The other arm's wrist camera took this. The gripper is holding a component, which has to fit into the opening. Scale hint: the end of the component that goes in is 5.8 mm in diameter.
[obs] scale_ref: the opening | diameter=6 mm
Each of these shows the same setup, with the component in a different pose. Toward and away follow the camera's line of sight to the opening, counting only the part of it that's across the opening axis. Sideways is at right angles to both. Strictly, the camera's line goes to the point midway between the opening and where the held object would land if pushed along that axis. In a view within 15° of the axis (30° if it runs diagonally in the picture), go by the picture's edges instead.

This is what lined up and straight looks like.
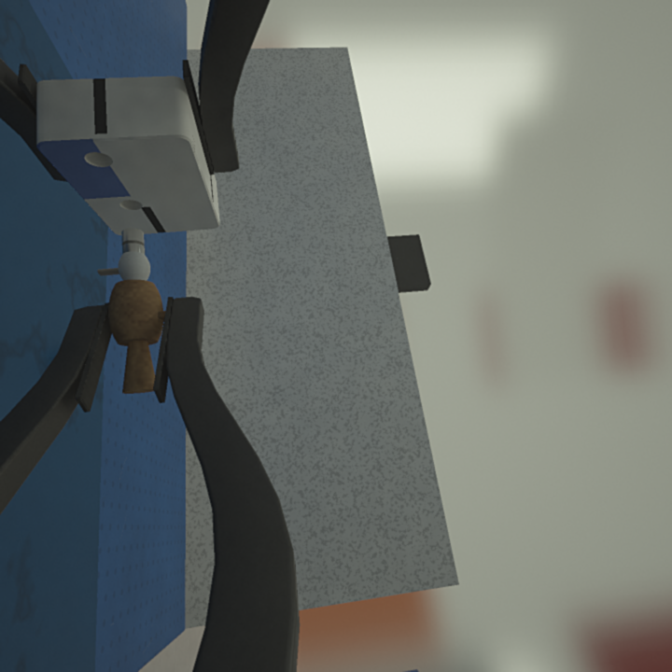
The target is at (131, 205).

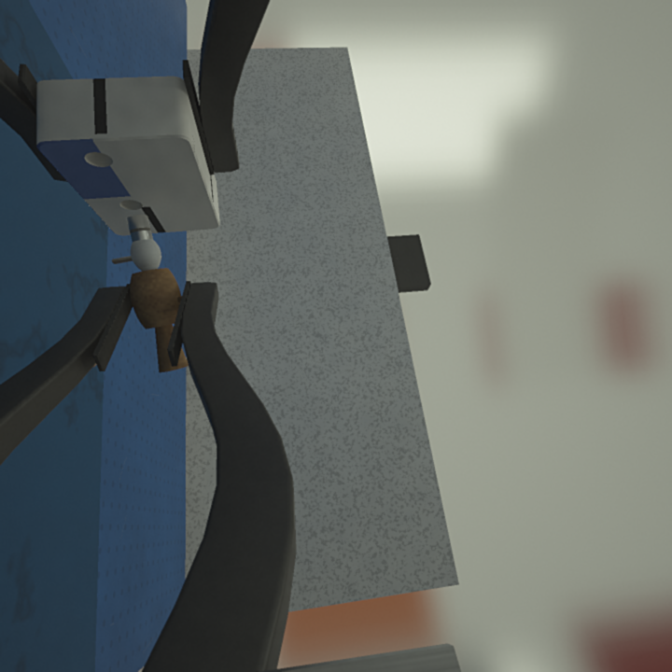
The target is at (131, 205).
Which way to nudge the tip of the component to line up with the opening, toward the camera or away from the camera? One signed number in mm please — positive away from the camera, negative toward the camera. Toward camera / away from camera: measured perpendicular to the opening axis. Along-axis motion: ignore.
-0.6
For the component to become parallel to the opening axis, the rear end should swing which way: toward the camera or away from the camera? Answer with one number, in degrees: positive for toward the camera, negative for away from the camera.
15
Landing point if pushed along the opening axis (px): (136, 206)

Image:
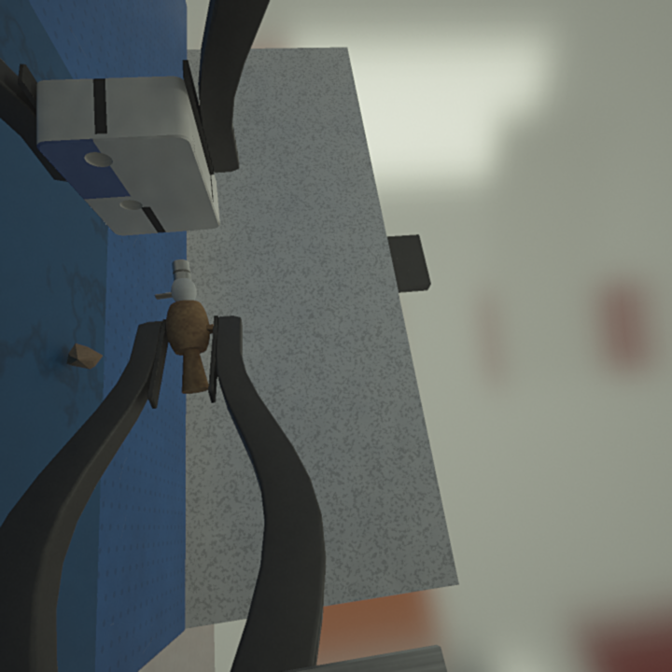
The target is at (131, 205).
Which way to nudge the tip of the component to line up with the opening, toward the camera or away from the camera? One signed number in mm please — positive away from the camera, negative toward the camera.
-25.5
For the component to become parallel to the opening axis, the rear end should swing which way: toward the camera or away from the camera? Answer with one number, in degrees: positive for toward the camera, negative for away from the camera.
-5
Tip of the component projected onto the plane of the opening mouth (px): (178, 242)

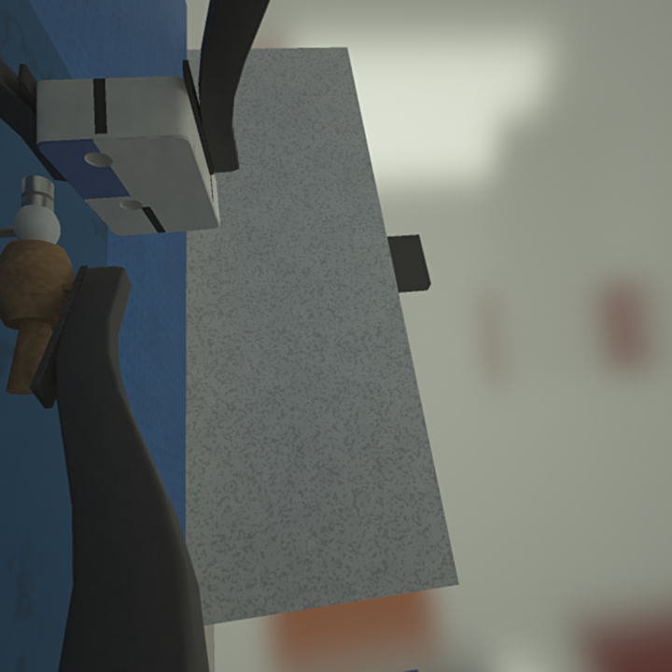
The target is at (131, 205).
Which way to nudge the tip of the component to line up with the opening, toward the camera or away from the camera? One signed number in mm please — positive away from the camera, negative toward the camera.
23.7
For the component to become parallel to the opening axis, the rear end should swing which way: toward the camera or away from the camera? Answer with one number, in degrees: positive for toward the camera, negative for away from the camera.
-2
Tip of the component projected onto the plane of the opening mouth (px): (38, 143)

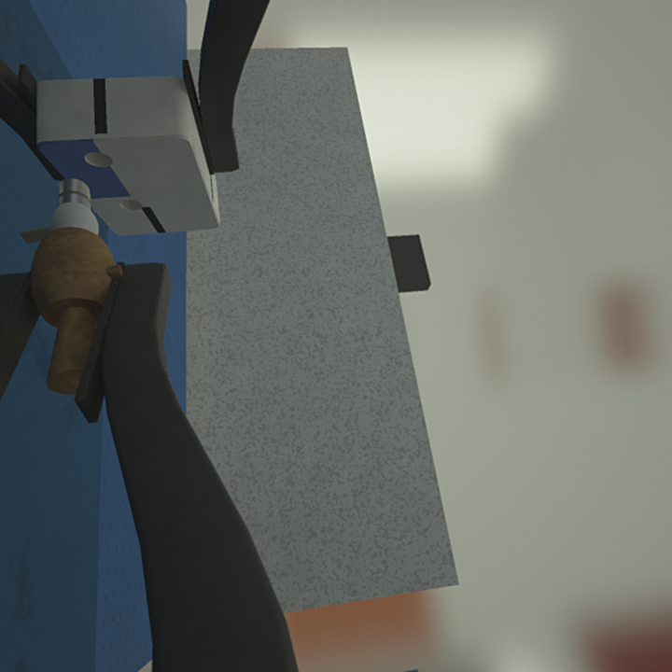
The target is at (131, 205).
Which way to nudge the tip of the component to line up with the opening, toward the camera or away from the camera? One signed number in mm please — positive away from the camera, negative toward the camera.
31.0
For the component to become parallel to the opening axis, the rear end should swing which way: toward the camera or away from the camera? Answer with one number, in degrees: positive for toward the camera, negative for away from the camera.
-20
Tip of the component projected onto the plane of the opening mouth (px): (72, 130)

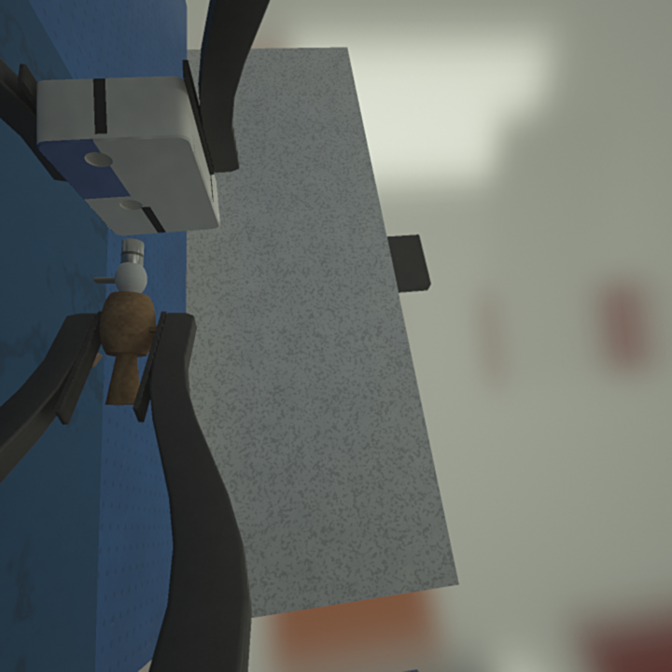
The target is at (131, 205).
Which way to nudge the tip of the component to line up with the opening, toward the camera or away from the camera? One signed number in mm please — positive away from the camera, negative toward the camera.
0.0
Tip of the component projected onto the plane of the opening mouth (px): (131, 205)
